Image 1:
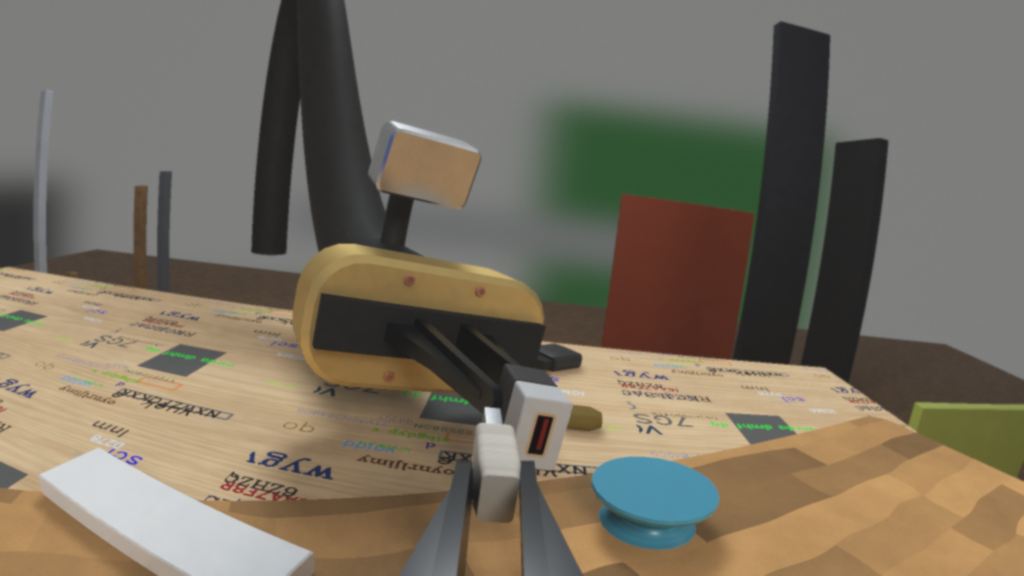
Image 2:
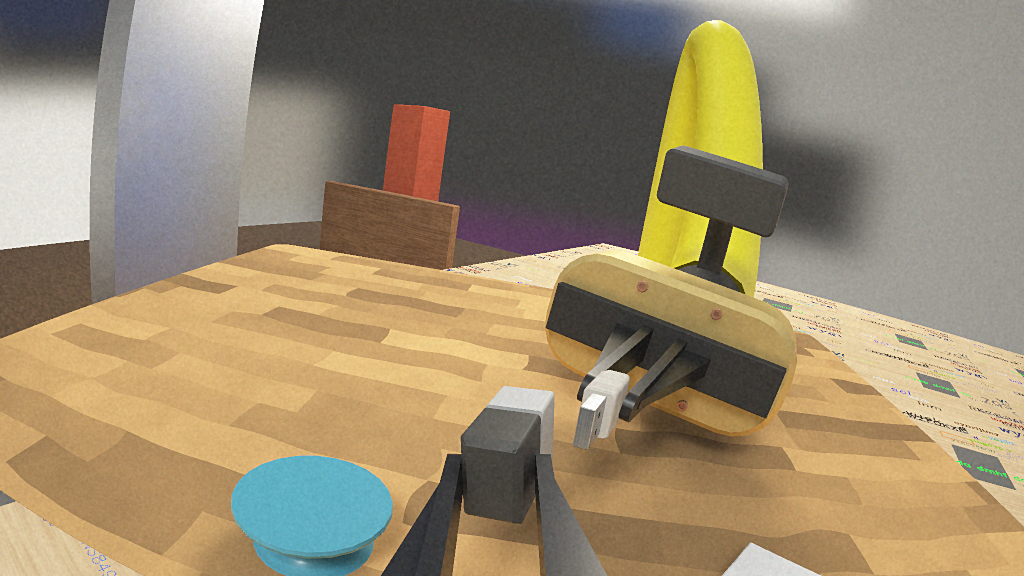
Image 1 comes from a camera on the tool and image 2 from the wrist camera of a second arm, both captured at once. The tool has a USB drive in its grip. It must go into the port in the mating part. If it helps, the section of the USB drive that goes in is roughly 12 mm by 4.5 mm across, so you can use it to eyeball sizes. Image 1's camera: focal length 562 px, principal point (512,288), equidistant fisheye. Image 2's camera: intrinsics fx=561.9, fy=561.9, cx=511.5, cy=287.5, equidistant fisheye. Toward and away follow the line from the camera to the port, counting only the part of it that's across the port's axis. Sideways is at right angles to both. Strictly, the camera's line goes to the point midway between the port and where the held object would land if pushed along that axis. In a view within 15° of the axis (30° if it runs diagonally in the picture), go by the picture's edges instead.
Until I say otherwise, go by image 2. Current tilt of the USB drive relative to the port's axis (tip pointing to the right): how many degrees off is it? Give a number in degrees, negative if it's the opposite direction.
-8
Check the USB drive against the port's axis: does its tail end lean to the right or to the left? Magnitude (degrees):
8° right
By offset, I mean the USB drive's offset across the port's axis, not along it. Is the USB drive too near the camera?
Yes
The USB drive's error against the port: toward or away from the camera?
Toward
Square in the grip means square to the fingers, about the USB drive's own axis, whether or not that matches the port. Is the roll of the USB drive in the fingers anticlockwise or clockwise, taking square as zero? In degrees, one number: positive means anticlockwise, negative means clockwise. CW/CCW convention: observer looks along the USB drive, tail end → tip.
-8
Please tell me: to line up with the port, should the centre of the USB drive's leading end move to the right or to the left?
Left
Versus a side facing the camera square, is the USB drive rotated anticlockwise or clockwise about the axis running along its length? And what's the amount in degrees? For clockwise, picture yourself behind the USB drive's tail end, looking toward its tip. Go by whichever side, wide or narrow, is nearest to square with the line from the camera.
25° clockwise
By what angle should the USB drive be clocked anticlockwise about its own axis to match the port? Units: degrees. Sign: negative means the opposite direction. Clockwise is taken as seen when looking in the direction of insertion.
-7
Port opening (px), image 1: (540,435)
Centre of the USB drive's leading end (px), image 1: (489,427)
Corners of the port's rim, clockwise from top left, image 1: (538,414), (553,417), (542,455), (527,453)
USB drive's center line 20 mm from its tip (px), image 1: (493,464)
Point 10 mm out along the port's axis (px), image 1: (550,450)
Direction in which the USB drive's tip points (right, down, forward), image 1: [-0.09, -0.23, 0.97]
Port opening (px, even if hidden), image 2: (527,425)
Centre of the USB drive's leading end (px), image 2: (583,428)
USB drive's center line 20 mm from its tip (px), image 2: (602,405)
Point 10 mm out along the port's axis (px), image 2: (537,410)
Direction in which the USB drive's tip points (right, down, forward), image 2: [-0.40, 0.12, -0.91]
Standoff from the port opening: 1 mm
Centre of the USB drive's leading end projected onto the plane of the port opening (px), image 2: (583,429)
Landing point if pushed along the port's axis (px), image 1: (489,426)
